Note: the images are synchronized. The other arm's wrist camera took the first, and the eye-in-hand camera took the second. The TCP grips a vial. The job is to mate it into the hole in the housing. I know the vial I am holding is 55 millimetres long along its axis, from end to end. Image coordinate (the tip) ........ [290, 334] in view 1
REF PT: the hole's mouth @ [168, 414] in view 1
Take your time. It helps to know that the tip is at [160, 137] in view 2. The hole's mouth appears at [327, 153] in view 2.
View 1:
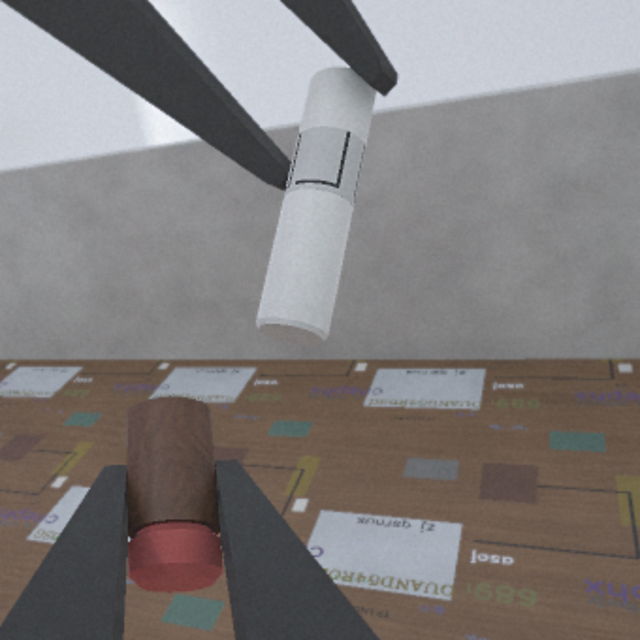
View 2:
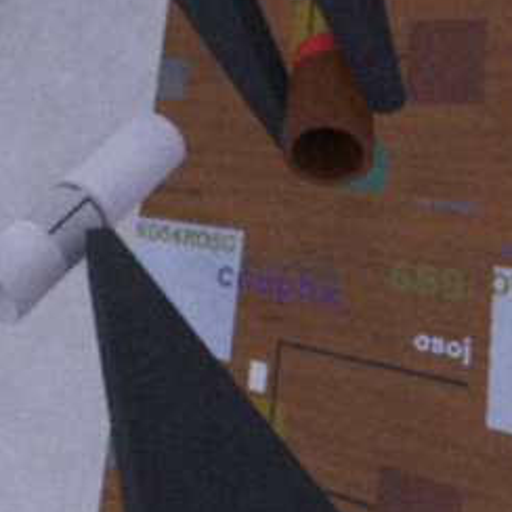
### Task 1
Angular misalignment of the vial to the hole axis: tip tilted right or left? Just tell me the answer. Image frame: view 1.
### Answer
Left

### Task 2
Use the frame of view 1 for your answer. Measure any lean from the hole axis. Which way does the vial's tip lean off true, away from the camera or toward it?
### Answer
Away

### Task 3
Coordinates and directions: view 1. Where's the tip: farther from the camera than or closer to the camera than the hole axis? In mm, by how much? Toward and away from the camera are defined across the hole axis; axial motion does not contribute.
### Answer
Closer, 23 mm

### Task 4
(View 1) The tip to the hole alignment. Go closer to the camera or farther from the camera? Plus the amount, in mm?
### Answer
Farther, 23 mm
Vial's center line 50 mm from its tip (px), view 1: [338, 107]
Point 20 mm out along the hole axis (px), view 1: [164, 335]
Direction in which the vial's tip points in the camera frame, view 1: [-0.24, 0.94, -0.24]
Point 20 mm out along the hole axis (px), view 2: [324, 221]
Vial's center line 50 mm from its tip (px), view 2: [8, 279]
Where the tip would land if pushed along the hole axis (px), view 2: [163, 125]
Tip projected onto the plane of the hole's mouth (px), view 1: [293, 353]
